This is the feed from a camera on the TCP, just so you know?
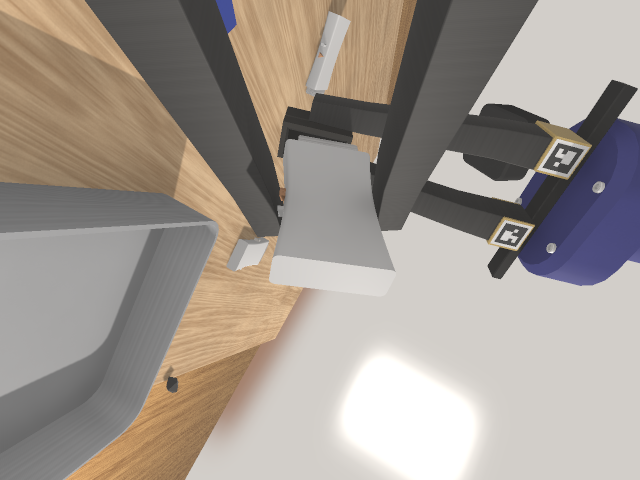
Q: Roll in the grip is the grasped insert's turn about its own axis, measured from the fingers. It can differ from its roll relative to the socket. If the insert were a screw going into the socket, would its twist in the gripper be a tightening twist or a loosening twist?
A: It would be a tightening twist of 14.7 degrees.
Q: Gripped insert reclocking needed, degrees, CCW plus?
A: +14.7°
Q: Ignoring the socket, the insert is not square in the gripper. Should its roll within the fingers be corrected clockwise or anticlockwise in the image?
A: Anticlockwise
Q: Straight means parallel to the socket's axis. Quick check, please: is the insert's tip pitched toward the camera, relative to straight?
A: Yes
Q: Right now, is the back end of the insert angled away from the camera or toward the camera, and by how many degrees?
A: Away from the camera, 6.4 degrees
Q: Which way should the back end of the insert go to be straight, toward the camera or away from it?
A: Toward the camera, by 6.4°.
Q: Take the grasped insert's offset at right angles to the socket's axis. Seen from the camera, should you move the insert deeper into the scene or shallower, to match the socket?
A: Deeper
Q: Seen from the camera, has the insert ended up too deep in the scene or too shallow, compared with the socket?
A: Too shallow
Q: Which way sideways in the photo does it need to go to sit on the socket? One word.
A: left
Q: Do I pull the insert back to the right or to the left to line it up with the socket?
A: left
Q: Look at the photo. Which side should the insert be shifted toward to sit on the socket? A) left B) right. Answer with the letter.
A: A
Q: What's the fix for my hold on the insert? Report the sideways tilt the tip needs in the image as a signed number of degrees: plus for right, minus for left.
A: 2.8°
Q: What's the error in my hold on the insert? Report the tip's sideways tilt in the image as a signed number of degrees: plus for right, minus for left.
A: -2.8°
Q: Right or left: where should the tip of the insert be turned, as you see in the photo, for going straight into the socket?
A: right
